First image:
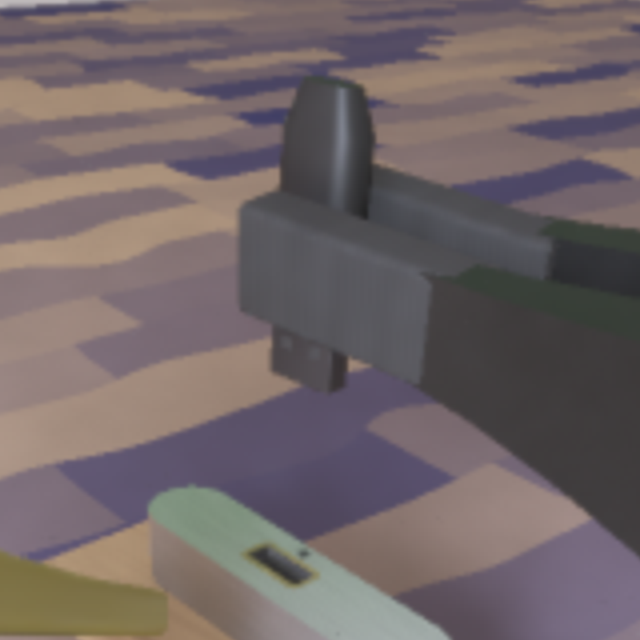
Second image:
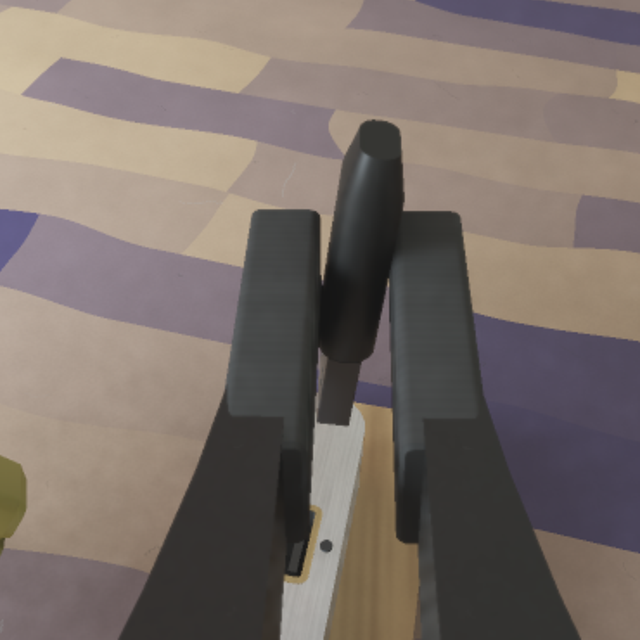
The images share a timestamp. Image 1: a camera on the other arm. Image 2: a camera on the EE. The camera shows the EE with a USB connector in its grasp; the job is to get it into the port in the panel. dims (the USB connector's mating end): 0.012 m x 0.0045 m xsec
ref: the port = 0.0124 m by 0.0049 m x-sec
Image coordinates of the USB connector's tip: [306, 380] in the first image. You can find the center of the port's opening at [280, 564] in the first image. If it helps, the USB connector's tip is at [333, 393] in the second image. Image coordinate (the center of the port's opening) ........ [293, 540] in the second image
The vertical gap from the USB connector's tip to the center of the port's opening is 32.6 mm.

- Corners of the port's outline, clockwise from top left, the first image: [246, 554], [267, 544], [315, 575], [293, 585]
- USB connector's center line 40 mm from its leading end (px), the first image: [332, 99]
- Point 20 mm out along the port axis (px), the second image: [299, 450]
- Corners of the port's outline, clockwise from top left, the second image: [286, 506], [316, 511], [300, 578], [268, 572]
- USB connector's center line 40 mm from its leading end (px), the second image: [377, 153]
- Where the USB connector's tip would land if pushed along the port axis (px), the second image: [320, 547]
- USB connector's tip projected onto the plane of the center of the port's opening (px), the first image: [300, 557]
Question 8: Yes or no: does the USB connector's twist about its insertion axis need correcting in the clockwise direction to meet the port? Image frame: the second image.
Yes
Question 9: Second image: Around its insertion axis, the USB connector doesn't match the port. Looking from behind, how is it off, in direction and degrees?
Counter-clockwise by 9°
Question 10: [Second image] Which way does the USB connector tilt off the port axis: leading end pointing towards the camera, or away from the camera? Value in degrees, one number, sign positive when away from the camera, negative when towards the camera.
1
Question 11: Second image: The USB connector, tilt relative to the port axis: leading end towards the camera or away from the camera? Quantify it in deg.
Away, 1°
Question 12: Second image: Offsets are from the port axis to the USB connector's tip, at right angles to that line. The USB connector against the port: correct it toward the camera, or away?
away
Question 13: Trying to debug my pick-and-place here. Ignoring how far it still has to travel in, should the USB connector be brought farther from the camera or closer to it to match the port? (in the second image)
Farther
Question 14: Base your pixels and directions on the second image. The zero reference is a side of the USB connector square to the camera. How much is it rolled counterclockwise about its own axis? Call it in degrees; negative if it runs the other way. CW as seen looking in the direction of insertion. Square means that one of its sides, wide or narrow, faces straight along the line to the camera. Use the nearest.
6
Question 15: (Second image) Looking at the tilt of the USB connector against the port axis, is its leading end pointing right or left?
Left
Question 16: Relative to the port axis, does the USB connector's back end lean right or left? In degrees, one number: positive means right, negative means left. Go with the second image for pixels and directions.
4
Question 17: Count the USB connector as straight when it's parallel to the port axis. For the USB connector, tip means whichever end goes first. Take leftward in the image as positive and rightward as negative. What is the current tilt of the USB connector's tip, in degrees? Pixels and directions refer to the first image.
3°
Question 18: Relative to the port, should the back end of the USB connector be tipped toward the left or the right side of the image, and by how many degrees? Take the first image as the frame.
Toward the left side, 3 degrees
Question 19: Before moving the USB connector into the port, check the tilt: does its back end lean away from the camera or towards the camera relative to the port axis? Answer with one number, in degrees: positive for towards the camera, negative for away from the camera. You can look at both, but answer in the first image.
-3
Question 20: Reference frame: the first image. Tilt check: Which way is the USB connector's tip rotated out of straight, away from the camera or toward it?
The tip is rotated 3° toward the camera.
